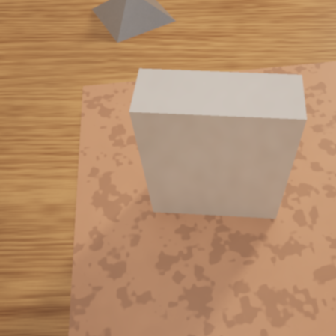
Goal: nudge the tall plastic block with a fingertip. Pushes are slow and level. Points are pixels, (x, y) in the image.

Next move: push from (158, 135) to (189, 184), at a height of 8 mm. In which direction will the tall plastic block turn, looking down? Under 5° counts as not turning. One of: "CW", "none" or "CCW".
CCW
